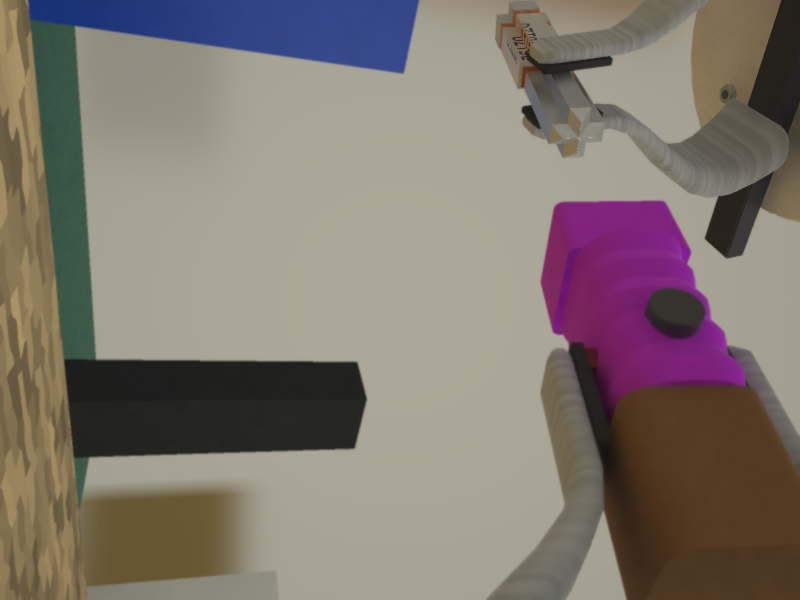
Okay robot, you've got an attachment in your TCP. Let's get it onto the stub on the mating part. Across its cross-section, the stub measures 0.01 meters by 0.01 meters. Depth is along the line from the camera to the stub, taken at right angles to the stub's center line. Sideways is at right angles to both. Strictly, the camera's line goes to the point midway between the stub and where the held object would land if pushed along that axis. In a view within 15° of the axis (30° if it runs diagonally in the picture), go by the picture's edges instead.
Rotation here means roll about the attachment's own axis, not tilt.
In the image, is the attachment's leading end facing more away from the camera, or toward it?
away
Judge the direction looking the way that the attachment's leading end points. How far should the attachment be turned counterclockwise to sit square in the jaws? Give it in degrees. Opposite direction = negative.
0
